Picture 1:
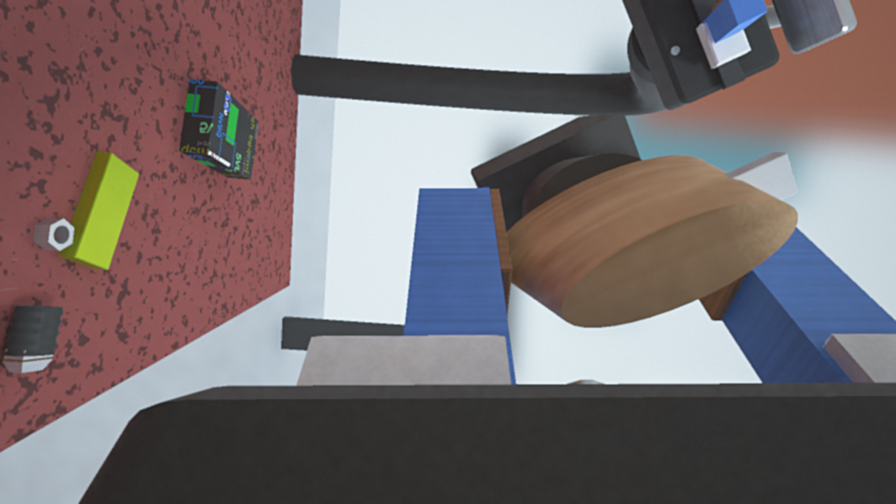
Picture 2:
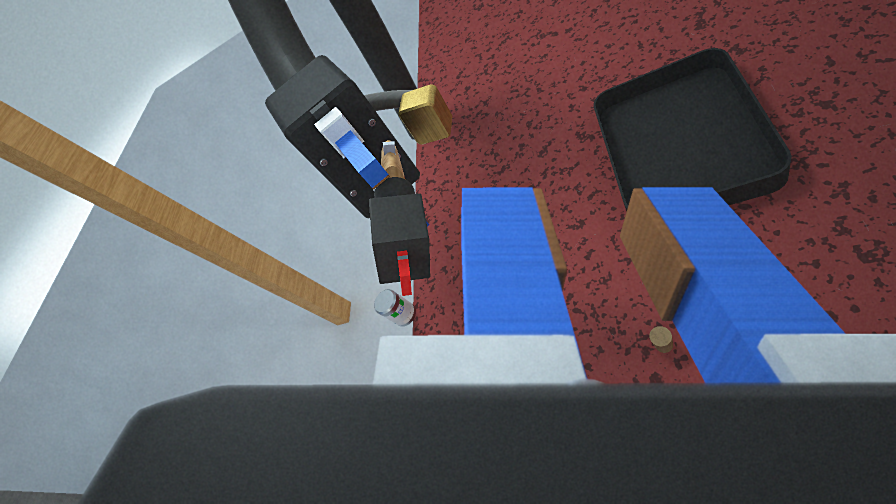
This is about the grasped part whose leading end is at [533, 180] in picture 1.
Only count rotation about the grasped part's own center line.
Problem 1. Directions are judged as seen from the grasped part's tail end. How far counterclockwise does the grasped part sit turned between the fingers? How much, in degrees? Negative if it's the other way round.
+26

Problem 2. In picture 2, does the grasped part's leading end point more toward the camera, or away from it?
Toward

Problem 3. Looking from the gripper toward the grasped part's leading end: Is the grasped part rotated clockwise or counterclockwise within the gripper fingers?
Counterclockwise
